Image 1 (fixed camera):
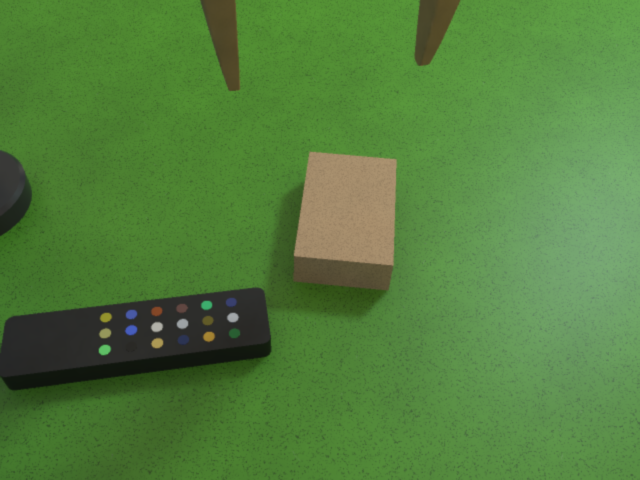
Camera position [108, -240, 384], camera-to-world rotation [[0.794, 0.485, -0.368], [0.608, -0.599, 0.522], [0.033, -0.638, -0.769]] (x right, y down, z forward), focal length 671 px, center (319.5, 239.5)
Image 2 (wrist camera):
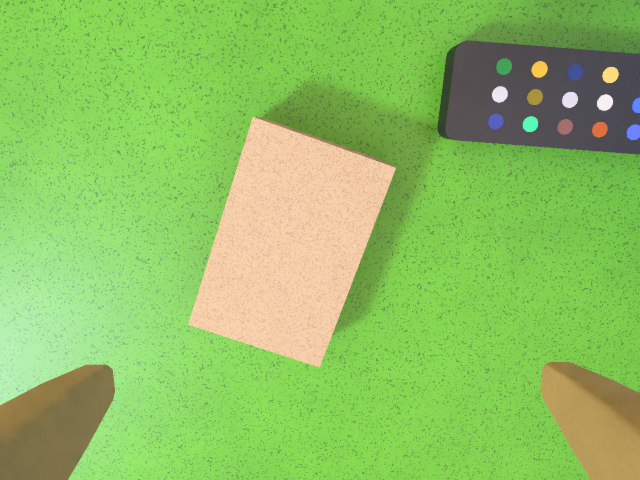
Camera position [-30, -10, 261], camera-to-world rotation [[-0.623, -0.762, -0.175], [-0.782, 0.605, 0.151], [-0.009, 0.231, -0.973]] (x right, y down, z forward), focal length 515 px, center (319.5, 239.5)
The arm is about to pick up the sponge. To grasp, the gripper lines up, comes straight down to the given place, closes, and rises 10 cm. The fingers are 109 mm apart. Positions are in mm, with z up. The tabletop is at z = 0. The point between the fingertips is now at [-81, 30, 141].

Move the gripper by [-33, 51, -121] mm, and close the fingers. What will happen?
It slips out as the fingers close.
